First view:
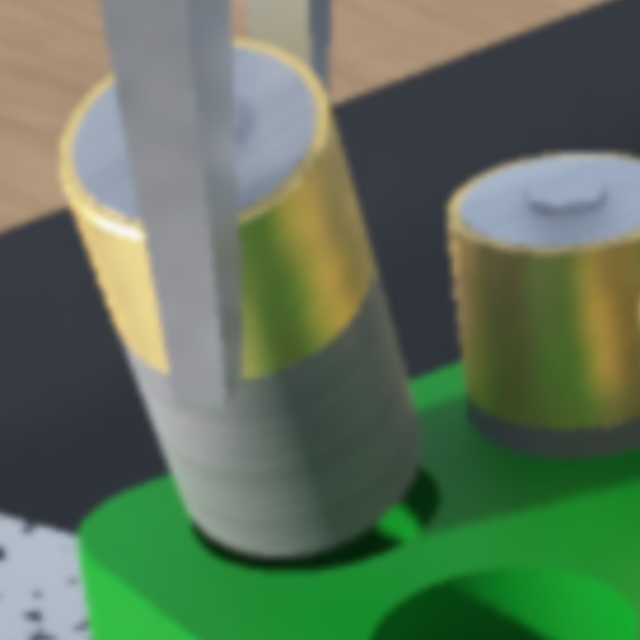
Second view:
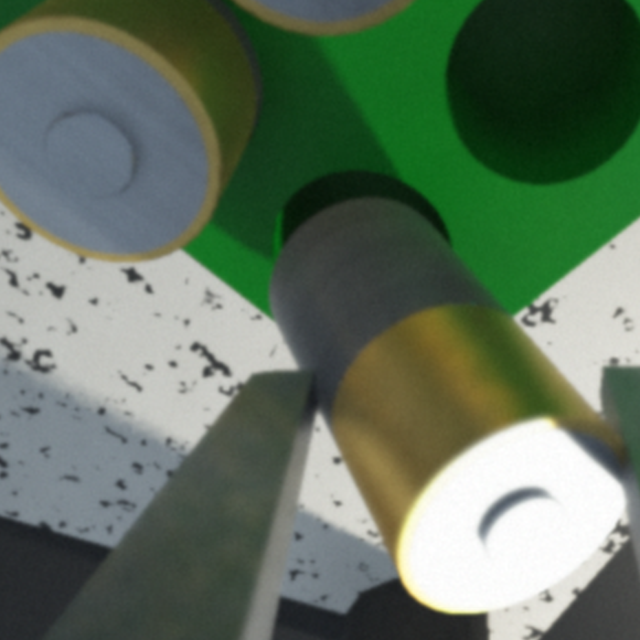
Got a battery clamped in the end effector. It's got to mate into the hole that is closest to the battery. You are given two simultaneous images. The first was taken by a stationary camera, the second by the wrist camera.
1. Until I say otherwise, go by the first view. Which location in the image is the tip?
(301, 458)
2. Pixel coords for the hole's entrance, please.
(316, 508)
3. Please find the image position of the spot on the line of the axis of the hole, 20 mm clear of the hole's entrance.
(295, 340)
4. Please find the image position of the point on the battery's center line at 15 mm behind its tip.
(271, 367)
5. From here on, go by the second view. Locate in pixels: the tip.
(359, 284)
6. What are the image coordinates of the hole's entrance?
(362, 257)
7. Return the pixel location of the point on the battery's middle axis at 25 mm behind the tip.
(426, 384)
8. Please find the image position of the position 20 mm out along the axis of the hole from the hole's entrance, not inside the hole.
(350, 333)
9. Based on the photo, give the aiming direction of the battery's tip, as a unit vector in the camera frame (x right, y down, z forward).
[-0.40, -0.61, 0.69]
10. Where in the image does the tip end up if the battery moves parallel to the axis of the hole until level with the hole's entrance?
(363, 263)
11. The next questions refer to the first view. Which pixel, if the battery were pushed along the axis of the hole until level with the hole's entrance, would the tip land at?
(307, 509)
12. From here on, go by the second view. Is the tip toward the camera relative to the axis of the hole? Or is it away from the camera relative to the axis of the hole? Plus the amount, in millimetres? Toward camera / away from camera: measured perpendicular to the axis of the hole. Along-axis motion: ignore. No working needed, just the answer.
0.9 mm away
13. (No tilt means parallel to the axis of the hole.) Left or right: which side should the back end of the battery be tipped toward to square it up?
Left
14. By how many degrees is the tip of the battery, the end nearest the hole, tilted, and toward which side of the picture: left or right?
23° to the left
